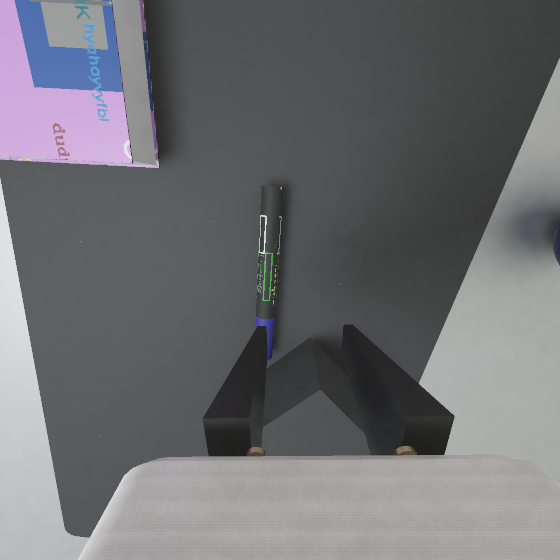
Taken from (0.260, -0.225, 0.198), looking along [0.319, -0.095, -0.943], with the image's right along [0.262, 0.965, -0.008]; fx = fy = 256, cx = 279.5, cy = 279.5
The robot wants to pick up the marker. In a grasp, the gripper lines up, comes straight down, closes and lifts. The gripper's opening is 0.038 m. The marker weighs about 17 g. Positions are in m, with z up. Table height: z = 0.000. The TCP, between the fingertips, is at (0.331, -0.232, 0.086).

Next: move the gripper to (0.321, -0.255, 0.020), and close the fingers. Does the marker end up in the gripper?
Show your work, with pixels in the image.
Open fingertips: (238, 286) and (289, 285)
Their height above the table: 0.020 m
Way in: clear.
Between the pads: nothing. They close 0.004 m short of it.
Answer: No.
